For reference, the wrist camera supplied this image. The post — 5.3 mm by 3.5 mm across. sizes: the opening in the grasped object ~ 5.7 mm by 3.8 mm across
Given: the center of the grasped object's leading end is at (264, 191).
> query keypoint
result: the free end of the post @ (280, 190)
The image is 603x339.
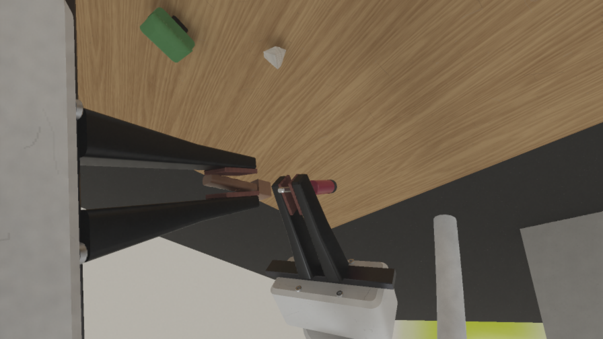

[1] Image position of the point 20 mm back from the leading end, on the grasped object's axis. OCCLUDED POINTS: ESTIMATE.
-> (237, 185)
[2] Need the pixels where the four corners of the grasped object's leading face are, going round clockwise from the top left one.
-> (257, 187), (270, 181), (272, 196), (258, 201)
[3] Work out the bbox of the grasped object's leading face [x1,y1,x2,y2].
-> [257, 181, 272, 201]
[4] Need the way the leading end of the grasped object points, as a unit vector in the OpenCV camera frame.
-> [0.61, 0.22, 0.76]
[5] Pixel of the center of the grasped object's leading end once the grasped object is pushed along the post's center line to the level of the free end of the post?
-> (283, 190)
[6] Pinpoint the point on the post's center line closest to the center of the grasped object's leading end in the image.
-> (261, 191)
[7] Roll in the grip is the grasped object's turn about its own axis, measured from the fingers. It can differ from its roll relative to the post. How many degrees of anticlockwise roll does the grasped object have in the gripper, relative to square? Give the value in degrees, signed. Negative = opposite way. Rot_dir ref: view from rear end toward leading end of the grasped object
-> 11.5
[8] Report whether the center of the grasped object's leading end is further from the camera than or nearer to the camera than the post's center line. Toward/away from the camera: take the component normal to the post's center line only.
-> nearer
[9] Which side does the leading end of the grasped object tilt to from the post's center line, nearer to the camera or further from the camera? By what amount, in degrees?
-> 5.9 degrees nearer
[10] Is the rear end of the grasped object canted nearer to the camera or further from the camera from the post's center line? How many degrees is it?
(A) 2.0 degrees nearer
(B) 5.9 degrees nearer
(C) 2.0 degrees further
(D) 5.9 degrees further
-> D
